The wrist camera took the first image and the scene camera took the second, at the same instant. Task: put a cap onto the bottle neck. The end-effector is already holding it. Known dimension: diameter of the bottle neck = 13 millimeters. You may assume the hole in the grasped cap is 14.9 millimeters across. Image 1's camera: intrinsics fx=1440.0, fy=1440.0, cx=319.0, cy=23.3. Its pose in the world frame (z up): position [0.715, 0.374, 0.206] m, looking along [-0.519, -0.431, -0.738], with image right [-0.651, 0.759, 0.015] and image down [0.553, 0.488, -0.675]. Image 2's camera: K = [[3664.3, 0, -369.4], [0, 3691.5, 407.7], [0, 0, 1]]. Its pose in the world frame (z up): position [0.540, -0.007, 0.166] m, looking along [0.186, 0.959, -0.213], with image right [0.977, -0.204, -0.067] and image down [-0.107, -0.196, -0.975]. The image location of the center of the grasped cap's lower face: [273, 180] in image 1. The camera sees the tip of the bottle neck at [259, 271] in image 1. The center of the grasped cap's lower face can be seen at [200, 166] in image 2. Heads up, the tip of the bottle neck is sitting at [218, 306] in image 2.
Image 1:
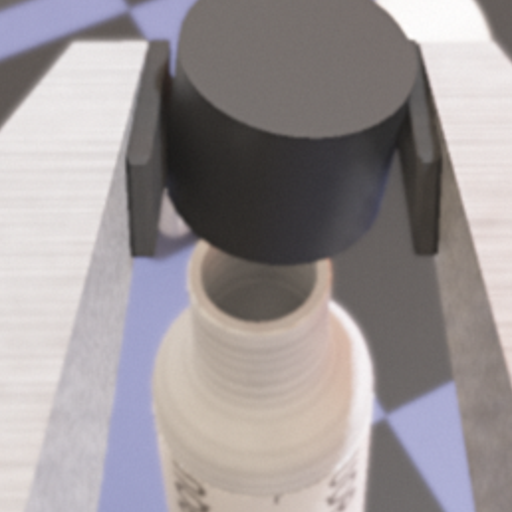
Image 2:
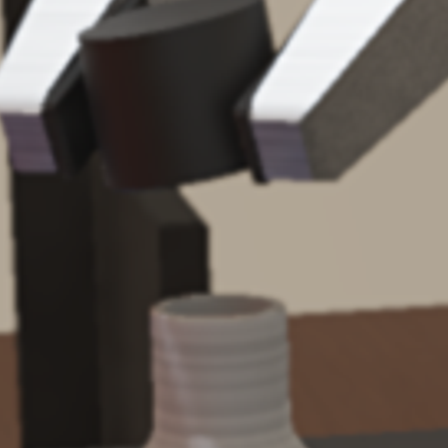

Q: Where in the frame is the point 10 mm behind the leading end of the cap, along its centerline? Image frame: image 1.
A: [289, 95]
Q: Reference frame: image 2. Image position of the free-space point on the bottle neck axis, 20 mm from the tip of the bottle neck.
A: [211, 100]
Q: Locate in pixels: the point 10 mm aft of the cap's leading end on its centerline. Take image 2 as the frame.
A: [179, 65]
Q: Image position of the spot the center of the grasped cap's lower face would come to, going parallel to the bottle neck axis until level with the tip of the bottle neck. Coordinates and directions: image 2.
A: [205, 305]
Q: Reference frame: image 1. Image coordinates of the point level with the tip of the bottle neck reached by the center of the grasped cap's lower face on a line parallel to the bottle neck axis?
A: [274, 269]
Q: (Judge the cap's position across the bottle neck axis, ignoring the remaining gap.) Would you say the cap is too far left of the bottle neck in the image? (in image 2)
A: Yes
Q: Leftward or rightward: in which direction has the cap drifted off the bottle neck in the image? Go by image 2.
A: Leftward
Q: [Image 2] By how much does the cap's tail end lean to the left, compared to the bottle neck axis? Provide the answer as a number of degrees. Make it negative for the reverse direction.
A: 9
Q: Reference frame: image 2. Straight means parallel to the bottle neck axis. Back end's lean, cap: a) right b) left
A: b
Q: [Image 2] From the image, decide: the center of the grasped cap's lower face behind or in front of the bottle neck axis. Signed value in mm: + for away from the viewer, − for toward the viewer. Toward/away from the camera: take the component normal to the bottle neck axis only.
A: 0.5
